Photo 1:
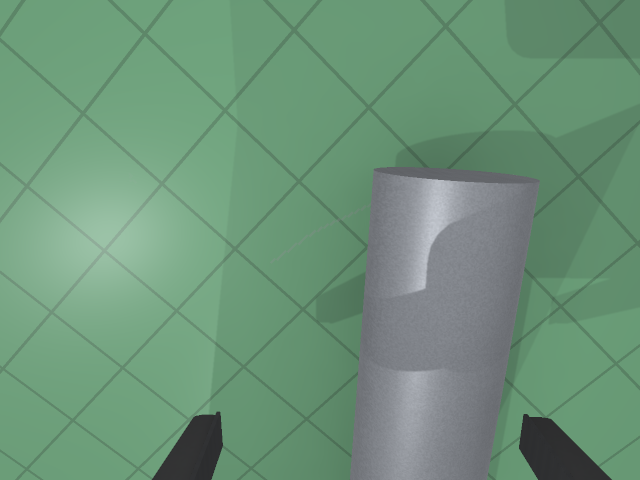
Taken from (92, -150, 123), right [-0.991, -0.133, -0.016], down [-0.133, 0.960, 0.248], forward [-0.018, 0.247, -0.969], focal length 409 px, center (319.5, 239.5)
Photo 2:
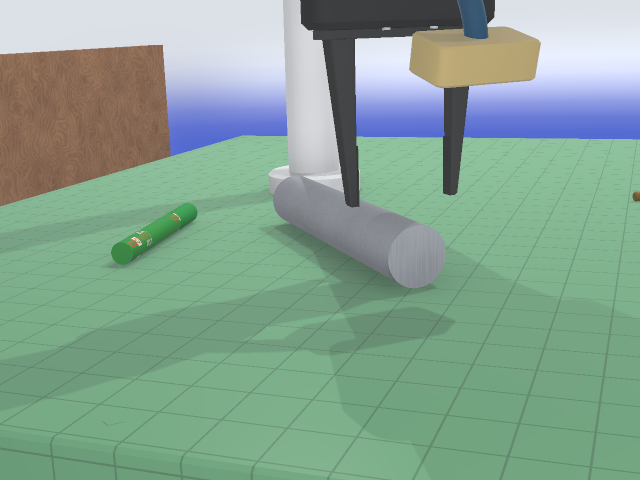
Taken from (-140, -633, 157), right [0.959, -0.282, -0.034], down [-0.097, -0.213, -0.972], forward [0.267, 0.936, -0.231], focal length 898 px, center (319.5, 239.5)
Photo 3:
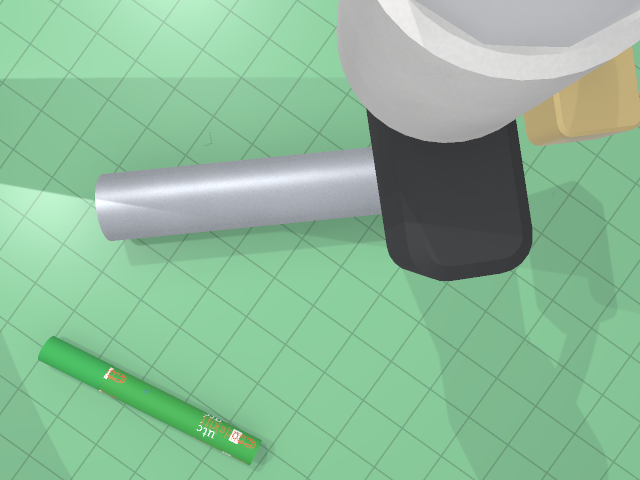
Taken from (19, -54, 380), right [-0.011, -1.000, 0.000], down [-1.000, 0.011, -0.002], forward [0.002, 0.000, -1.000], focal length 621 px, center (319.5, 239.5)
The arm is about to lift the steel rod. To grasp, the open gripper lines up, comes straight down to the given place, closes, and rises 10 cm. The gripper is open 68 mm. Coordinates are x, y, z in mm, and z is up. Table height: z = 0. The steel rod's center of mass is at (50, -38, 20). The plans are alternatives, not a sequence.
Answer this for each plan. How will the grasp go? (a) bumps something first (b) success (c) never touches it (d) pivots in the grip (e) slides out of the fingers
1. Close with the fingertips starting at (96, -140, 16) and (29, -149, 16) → d
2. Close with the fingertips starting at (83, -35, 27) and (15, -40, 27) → e
